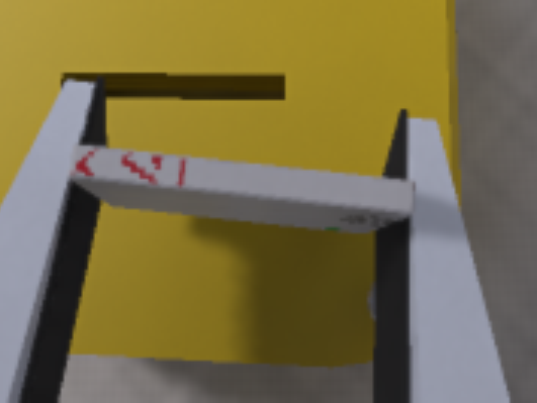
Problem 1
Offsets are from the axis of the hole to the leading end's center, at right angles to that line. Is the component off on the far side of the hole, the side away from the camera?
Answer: No
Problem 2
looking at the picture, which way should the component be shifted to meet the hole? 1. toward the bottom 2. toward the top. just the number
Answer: 2
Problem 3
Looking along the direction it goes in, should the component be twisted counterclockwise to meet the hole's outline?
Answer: Yes.
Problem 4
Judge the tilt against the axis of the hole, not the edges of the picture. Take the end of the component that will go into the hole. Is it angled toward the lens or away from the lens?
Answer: Away from the lens
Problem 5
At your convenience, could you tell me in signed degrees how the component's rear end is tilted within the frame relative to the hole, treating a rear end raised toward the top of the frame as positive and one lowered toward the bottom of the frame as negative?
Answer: +5°
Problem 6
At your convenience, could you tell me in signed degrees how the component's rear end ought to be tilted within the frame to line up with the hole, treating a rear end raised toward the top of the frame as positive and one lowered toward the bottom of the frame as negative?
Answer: -5°
